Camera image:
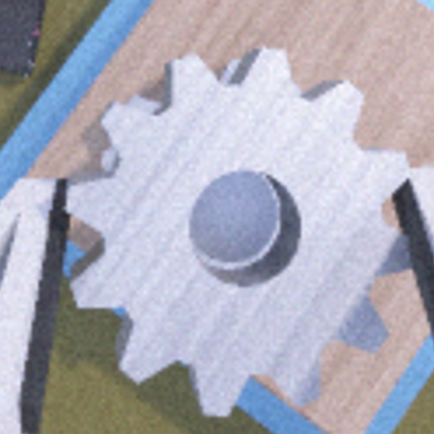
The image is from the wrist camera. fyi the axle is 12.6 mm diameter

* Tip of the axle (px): (230, 213)
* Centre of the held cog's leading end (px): (229, 215)
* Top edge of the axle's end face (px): (230, 164)
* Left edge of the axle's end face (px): (182, 213)
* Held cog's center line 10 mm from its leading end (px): (241, 224)
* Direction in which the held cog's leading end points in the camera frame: [-0.12, 0.14, 0.98]
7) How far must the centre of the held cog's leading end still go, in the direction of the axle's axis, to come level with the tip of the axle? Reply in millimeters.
Can't tell exactly from nearly end-on: roughly 0 to 13 mm. A side view would help.
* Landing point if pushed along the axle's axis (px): (229, 213)
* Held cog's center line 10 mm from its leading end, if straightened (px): (232, 224)
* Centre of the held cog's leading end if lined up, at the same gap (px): (230, 215)
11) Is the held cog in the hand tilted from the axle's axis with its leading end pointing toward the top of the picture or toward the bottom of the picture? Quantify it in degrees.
0°
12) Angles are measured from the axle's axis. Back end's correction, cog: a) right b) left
b
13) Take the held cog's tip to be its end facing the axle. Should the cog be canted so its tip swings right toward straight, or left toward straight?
Right
